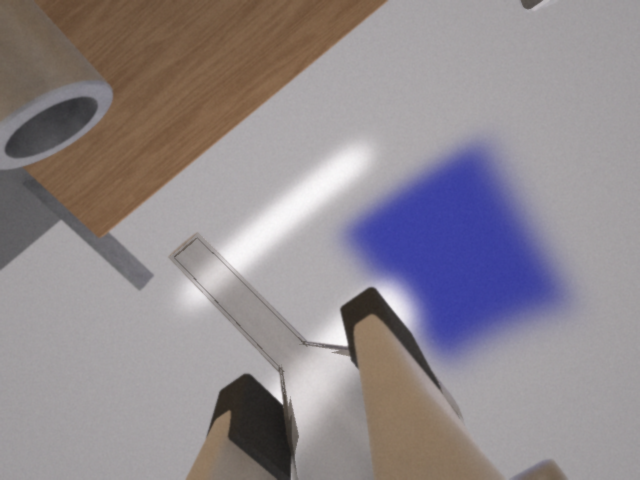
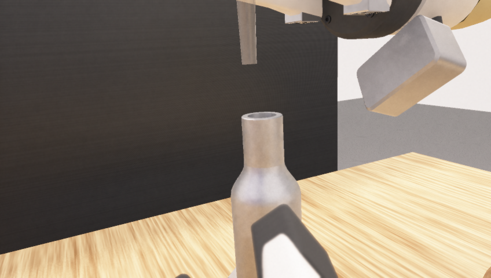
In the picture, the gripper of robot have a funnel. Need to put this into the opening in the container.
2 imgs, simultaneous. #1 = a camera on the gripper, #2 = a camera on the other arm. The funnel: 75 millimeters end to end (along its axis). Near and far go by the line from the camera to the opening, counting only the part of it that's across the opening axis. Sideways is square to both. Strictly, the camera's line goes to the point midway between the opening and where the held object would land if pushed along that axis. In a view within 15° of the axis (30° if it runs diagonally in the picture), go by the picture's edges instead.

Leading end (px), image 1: (183, 244)
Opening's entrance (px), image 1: (55, 128)
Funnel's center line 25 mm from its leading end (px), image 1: (262, 324)
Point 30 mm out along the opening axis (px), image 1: (184, 258)
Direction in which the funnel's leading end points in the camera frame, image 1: [-0.60, -0.74, -0.29]
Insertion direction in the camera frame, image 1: [-0.60, -0.74, -0.29]
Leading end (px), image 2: (249, 64)
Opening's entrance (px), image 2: (261, 115)
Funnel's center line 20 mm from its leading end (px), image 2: (247, 24)
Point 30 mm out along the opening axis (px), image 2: (259, 59)
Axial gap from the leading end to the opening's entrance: 28.2 mm
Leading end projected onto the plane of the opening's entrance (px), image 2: (252, 116)
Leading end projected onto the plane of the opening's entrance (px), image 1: (71, 131)
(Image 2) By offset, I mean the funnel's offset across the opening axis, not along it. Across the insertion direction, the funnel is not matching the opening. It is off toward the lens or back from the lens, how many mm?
Toward the lens, 2.1 mm.
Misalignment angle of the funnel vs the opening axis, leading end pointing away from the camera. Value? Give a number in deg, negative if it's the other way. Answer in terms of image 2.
0
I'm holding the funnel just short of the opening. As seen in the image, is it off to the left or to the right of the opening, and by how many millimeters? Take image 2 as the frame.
To the left, 5.3 mm
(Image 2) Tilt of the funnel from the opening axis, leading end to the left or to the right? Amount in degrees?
0°
